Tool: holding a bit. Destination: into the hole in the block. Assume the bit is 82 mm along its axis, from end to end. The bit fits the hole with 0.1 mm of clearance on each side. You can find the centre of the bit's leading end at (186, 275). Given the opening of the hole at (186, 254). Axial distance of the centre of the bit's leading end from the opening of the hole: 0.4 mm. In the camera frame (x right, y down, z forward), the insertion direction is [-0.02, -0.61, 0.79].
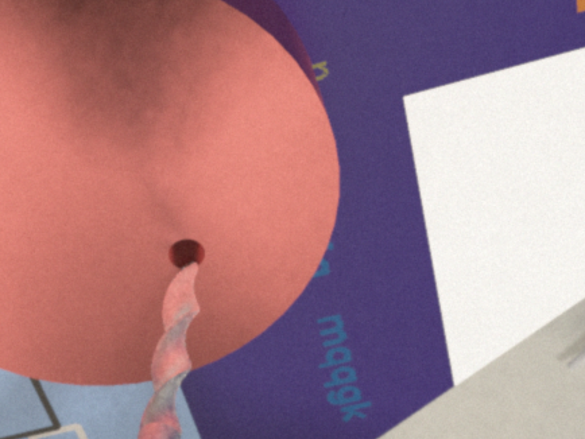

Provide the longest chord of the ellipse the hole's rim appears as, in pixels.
37
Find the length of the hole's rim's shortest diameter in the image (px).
30
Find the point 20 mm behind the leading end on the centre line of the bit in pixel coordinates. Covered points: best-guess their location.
(176, 338)
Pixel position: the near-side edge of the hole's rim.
(185, 239)
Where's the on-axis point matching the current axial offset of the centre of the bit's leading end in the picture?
(186, 255)
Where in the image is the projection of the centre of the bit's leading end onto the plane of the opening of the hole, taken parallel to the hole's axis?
(186, 274)
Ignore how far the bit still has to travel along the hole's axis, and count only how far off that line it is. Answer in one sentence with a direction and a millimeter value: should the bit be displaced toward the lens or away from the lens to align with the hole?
It should be displaced 5 mm toward the lens.
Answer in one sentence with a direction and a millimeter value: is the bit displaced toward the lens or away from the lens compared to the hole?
It is displaced 5 mm away from the lens.
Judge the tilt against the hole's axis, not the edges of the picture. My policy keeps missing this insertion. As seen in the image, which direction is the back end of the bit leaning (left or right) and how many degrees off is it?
Left, 7 degrees
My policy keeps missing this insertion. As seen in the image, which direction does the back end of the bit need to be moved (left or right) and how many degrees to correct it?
Right, 7 degrees
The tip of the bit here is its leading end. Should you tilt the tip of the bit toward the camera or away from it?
toward
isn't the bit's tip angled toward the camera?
no
